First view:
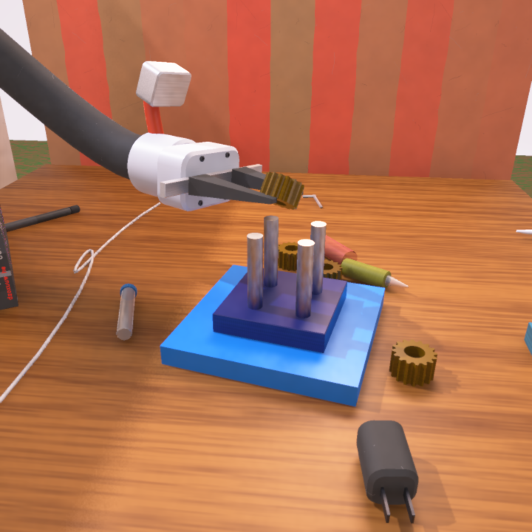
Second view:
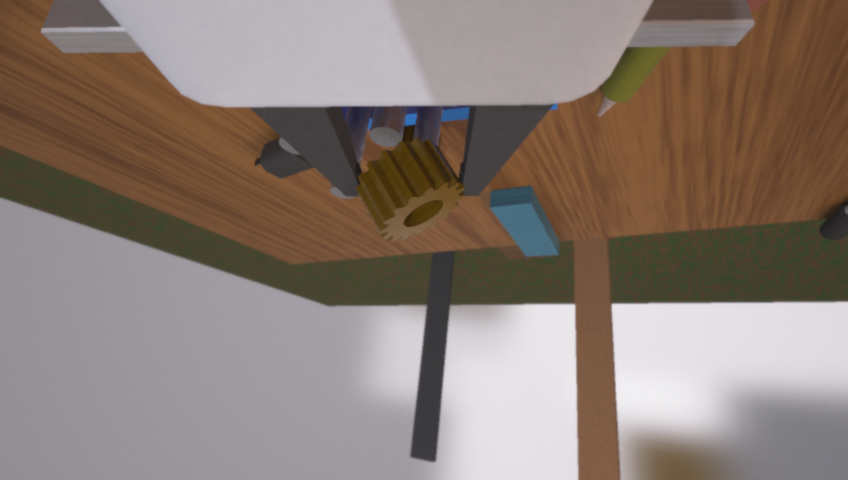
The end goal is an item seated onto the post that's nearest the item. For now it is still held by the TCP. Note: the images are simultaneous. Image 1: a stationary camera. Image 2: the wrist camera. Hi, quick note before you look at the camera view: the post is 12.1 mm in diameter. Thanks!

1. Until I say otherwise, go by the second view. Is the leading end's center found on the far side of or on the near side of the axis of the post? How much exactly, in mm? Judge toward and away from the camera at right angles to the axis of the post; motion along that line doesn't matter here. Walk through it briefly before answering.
The second view: leading end at (397, 170), post at (385, 137)
The first view: leading end at (277, 202), post at (271, 218)
Let g be the gap along the axis, d the offset away from the second view's camera, and s the offset to the right in the second view
s ≈ 6.2 mm
In the second view it looks 10.6 mm out along the axis: 0.83 g + 0.55 d - 0.01 s = 10.6
In the first view it looks 12.8 mm out along the axis: 0.94 g - 0.25 d + 0.25 s = 12.8
Solving: g = 12.2 mm, d = 0.9 mm
Answer: far side, 0.9 mm
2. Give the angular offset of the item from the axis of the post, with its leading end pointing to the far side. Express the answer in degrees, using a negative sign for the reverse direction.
7
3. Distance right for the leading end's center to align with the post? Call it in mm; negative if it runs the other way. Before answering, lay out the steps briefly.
Leading end at (397, 170), post at (385, 137)
Gap along the axis ≈ 12.3 mm
Pushed straight on, it lands at (402, 141)
Its miss has a component of 16.9 px right
Scale that way ≈ 2.74 px/mm
Offset = 16.9 / 2.74 = 6.2 mm
Answer: -6.2
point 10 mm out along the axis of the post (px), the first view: (271, 206)
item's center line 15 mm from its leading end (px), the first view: (283, 185)
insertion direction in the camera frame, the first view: [-0.01, 0.90, 0.44]
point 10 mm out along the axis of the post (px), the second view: (381, 160)
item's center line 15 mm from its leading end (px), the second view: (417, 203)
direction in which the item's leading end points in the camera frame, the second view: [-0.48, -0.82, 0.31]
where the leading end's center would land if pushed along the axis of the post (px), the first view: (277, 216)
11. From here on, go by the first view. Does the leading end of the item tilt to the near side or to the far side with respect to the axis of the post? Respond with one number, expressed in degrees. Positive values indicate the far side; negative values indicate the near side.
-30
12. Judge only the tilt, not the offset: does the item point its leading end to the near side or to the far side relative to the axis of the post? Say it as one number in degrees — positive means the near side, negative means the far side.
30
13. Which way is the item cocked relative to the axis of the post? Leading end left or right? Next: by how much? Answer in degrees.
left, 19°
